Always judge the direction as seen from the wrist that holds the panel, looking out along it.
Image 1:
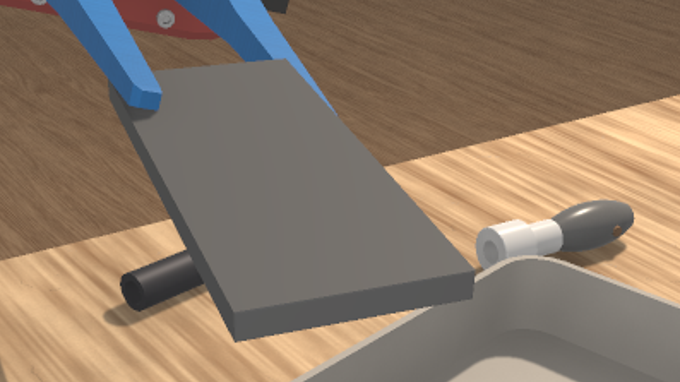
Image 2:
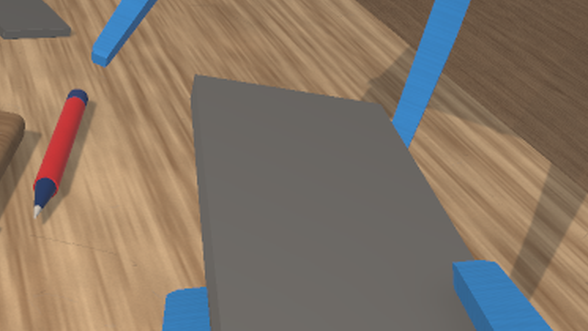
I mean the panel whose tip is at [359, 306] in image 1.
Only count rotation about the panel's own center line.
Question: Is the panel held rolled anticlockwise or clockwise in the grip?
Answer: clockwise
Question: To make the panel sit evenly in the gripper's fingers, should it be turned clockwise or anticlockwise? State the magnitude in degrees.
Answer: 15° anticlockwise
